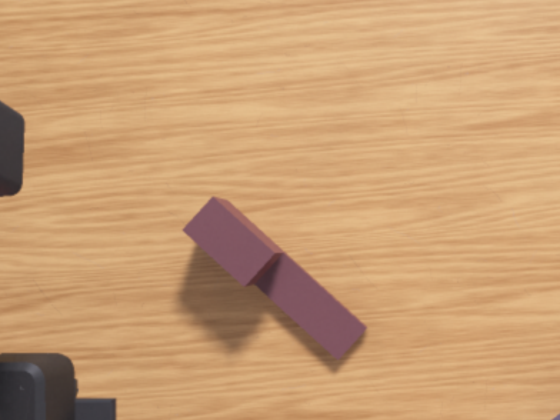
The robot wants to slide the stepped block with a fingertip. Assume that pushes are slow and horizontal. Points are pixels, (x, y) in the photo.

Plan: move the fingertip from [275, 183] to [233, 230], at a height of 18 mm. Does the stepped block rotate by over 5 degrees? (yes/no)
yes
